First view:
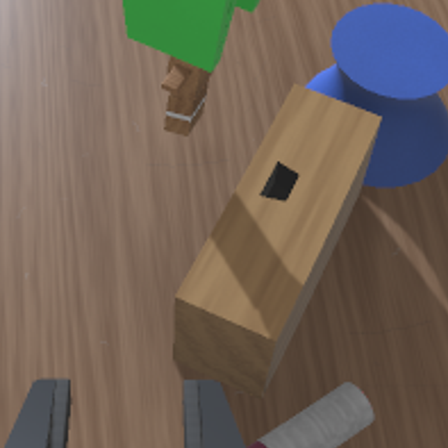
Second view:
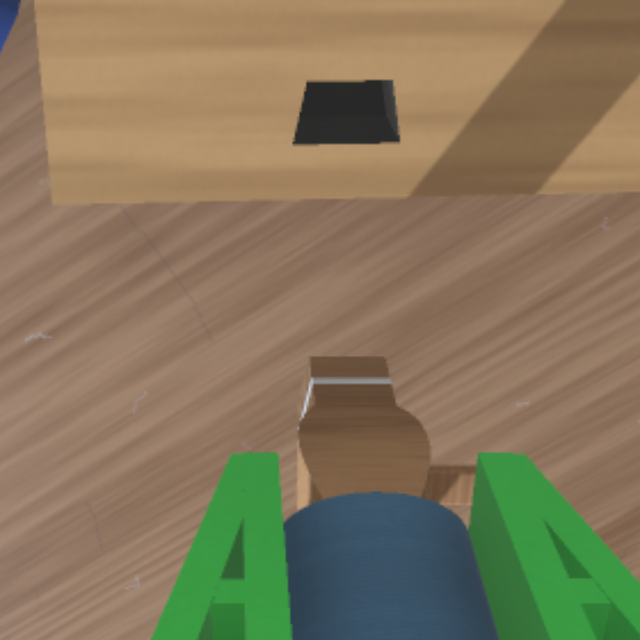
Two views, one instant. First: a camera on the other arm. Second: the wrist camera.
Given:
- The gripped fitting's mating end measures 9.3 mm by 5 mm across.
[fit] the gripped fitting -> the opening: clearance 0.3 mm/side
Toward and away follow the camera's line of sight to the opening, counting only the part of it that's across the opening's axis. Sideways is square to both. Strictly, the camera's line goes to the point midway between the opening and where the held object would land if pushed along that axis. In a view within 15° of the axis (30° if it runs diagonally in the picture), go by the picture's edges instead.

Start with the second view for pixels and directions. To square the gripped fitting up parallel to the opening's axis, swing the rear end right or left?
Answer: Right
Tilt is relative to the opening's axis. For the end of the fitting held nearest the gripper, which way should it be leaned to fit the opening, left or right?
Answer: right
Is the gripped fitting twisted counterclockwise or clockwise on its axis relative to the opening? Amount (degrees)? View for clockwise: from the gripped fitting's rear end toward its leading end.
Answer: 0°
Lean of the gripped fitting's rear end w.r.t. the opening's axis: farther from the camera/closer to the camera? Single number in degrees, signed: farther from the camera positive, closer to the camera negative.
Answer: -5
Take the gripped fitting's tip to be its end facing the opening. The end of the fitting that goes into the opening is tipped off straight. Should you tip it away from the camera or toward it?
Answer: toward
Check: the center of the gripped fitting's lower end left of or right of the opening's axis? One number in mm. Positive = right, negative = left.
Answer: -8.4
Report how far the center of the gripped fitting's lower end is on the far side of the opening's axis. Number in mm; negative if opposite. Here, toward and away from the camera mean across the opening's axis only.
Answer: +21.2
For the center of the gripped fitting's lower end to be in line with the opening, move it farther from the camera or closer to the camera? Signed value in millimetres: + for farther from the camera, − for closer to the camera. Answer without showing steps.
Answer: -21.2
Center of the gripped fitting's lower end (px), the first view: [184, 121]
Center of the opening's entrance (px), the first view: [280, 183]
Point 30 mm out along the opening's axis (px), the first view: [297, 90]
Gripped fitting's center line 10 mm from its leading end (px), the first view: [189, 88]
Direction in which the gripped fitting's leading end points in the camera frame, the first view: [-0.07, 0.62, 0.78]
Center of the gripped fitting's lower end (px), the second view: [345, 380]
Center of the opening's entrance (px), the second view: [348, 112]
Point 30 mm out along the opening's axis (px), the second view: [407, 247]
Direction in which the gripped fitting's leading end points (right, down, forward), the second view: [-0.02, -0.58, 0.81]
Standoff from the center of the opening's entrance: 7.7 mm
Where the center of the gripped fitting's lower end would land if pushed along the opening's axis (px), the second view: [334, 343]
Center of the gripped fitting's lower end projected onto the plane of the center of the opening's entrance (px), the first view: [183, 143]
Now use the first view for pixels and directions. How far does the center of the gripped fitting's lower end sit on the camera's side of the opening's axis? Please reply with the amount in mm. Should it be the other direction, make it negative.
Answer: -7.8
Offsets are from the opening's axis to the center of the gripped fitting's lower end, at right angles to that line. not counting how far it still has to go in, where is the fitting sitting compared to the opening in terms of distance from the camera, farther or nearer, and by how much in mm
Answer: farther, 7.8 mm
